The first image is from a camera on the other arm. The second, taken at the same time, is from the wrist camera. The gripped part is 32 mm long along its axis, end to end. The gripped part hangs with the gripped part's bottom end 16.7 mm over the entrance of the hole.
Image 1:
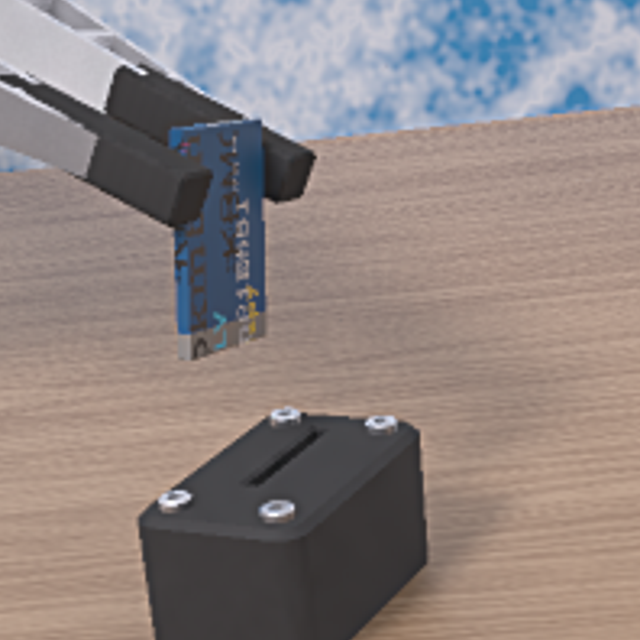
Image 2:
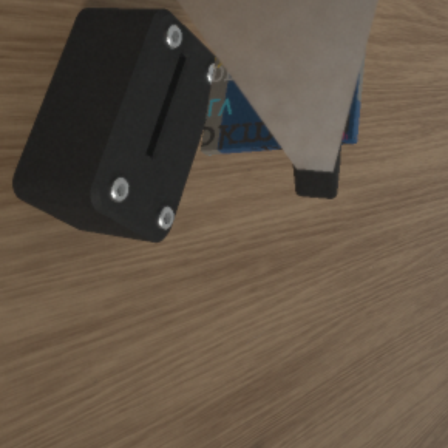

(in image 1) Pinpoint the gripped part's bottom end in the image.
(223, 348)
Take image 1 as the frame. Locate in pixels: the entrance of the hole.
(287, 454)
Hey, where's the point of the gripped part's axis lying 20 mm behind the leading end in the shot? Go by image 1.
(219, 209)
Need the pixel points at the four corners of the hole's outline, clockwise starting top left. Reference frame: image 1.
(242, 483), (315, 425), (328, 427), (256, 484)
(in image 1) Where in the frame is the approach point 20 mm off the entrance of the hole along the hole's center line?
(273, 326)
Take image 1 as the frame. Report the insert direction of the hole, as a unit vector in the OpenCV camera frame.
[0.11, 0.86, 0.49]
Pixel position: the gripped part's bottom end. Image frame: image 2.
(211, 97)
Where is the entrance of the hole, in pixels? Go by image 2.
(168, 104)
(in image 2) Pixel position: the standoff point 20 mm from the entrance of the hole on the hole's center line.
(246, 110)
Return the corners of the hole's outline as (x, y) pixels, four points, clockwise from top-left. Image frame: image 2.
(183, 52), (188, 57), (154, 158), (147, 153)
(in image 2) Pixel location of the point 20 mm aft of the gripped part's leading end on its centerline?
(302, 88)
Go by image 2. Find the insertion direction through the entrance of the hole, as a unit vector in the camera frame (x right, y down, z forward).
[-0.88, -0.08, 0.46]
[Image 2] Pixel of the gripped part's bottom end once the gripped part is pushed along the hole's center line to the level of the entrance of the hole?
(145, 93)
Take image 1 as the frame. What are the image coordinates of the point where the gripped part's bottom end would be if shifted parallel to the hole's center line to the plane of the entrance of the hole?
(236, 453)
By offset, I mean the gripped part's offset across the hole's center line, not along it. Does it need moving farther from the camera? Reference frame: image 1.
No.
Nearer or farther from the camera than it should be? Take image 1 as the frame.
farther
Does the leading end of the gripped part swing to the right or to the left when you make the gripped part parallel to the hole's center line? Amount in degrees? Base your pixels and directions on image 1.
5.0° right
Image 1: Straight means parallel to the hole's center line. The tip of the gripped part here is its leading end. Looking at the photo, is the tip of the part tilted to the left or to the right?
To the left.
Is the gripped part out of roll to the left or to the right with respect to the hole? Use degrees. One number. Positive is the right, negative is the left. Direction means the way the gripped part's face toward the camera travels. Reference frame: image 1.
1.0
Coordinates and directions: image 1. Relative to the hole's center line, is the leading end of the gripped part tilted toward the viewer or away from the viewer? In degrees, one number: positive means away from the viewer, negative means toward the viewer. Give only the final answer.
-8.1
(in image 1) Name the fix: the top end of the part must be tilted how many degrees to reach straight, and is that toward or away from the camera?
8.1 degrees toward the camera
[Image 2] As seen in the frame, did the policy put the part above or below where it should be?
Above
